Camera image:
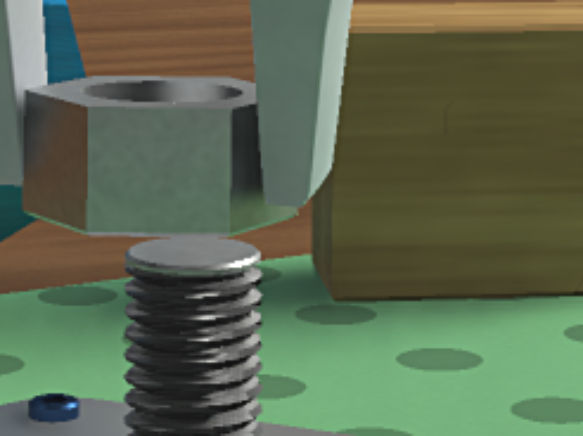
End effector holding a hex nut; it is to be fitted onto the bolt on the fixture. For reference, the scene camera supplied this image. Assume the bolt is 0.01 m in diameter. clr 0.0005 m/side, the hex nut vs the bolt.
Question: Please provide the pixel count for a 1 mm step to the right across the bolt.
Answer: 14.2
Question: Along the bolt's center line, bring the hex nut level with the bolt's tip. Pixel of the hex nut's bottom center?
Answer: (160, 277)
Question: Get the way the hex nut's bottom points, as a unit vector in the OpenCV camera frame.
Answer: [-0.02, 0.99, 0.13]
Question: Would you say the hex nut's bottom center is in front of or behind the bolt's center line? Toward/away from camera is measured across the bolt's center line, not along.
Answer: In front
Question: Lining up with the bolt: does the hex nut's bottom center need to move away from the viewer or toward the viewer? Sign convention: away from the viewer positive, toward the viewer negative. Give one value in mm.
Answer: 7.8
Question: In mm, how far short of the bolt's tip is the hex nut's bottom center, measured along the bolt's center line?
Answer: 4.3 mm
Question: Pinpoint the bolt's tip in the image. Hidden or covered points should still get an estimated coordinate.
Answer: (193, 251)
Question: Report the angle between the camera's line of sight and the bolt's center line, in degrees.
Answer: 76.6 deg
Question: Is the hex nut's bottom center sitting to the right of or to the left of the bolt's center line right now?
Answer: Left
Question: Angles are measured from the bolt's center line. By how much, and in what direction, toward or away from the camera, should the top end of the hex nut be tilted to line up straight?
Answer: 2.7° toward the camera
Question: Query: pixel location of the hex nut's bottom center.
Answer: (160, 216)
